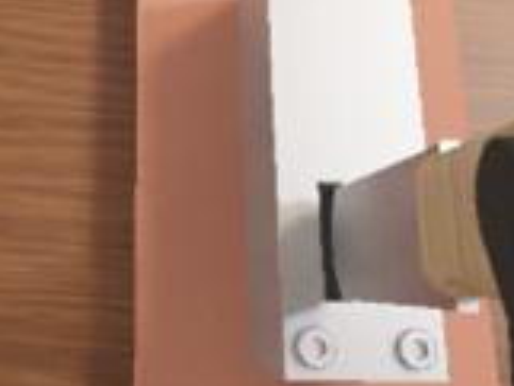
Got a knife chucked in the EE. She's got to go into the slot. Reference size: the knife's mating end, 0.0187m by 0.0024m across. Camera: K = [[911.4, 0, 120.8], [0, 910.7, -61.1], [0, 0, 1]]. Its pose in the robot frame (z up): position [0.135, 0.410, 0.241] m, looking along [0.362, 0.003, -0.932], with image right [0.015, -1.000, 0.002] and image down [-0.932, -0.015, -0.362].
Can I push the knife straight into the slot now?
Yes. It's lined up and straight, so guide it straight in.
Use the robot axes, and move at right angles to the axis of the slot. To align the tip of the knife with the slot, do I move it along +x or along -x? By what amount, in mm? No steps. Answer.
+x, 0.7 mm
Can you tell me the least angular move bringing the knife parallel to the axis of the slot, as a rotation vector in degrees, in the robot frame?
[0, 1, 0]
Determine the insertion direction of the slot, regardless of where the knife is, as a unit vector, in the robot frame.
[0.00, 0.00, -1.00]
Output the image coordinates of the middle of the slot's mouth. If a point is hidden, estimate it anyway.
(333, 240)
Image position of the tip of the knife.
(335, 244)
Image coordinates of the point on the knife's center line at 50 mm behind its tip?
(417, 231)
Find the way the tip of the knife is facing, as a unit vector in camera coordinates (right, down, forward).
[0.01, 0.35, 0.94]
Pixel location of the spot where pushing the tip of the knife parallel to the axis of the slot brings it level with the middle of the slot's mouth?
(335, 244)
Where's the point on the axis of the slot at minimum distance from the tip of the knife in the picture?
(334, 240)
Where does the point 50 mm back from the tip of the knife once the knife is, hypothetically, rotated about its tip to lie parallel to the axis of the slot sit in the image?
(419, 226)
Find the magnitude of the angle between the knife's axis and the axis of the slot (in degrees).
0.9°
